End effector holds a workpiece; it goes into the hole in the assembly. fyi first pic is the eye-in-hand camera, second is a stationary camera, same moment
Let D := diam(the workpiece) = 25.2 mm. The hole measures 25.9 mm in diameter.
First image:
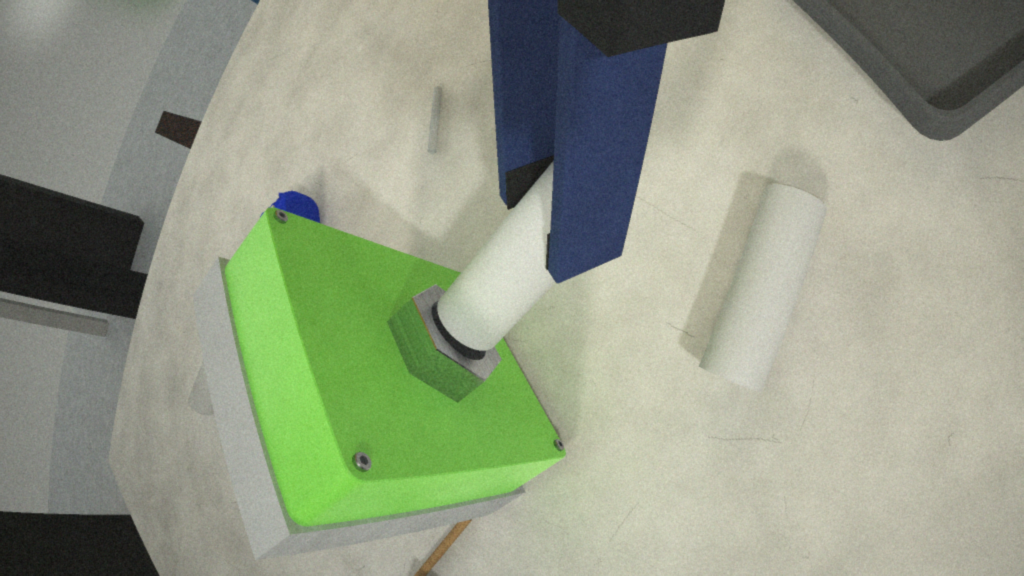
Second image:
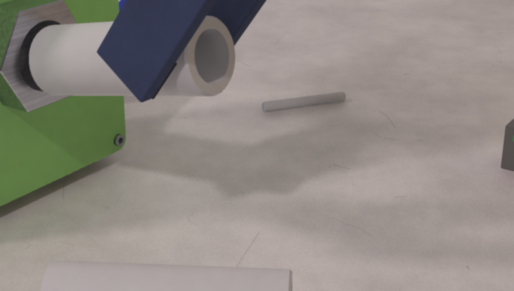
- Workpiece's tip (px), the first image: [468, 321]
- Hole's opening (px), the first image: [459, 329]
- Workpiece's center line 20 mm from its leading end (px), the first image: [501, 283]
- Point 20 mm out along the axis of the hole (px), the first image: [499, 294]
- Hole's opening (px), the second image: [46, 55]
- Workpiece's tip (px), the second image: [56, 60]
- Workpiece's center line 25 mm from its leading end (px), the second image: [106, 59]
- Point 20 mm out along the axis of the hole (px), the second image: [86, 65]
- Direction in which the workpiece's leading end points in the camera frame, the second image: [-0.81, -0.04, 0.59]
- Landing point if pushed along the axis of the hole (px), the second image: [48, 58]
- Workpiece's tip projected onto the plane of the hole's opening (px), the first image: [460, 328]
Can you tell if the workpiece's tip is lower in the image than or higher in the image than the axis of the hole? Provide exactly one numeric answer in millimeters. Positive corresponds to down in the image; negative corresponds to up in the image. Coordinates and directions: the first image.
0
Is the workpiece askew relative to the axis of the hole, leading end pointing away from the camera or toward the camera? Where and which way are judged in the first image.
Away
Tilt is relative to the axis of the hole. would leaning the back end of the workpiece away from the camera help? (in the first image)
yes
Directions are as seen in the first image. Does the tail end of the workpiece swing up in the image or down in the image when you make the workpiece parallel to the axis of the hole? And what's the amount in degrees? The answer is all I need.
Down, 6°
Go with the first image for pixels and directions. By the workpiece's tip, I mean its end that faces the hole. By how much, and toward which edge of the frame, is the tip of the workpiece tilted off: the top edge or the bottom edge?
6° toward the bottom edge
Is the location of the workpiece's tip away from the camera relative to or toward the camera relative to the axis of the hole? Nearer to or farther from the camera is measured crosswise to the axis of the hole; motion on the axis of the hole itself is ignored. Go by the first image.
Away
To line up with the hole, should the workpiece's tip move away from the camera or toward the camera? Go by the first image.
Toward
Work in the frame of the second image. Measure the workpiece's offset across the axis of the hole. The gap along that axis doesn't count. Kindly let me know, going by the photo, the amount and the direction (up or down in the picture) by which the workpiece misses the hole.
Down, 1 mm
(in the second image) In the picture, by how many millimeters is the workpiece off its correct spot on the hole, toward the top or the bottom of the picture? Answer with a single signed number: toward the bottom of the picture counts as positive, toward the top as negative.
+1 mm
